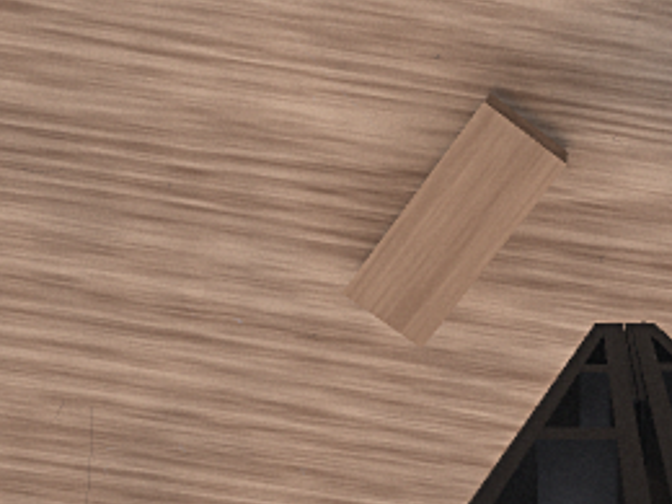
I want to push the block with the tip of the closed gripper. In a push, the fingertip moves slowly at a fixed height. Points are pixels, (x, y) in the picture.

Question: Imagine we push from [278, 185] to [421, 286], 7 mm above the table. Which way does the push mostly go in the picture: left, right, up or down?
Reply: right

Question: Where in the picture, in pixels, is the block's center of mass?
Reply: [456, 220]

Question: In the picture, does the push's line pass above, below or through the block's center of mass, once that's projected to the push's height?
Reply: Below it

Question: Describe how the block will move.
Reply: It slides, and turns counterclockwise by about 35° (seen from above).
